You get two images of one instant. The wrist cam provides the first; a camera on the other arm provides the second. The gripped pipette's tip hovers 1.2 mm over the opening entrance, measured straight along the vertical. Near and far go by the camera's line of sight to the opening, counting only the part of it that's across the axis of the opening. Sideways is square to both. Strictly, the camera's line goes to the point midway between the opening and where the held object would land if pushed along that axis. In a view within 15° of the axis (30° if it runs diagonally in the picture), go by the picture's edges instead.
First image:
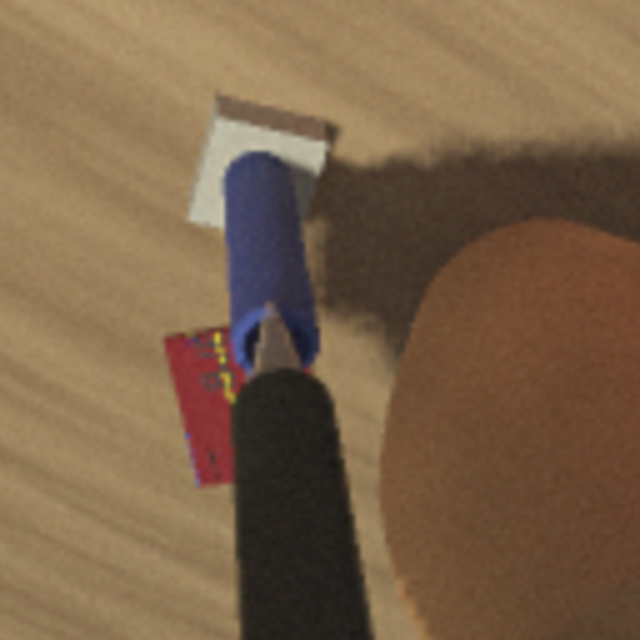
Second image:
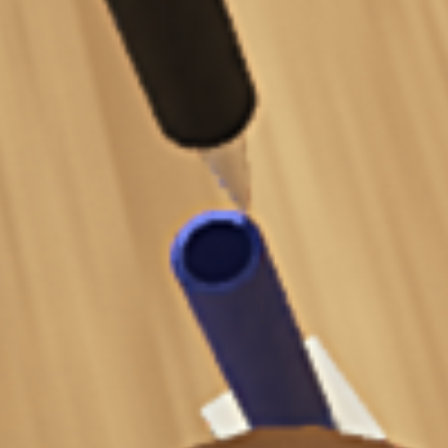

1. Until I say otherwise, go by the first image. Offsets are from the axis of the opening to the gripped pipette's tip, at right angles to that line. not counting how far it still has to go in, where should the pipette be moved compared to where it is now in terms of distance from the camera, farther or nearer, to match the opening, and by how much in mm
farther, 5.8 mm

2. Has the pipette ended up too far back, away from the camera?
No
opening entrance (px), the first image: (276,345)
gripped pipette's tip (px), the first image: (270,308)
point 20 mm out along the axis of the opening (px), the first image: (286,438)
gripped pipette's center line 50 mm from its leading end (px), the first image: (301,586)
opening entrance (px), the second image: (217,250)
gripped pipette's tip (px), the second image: (245,206)
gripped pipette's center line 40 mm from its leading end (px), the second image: (171,14)
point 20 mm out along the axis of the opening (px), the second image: (180,164)
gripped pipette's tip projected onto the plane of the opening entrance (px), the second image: (247,211)
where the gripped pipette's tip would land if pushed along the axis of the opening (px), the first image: (270,303)
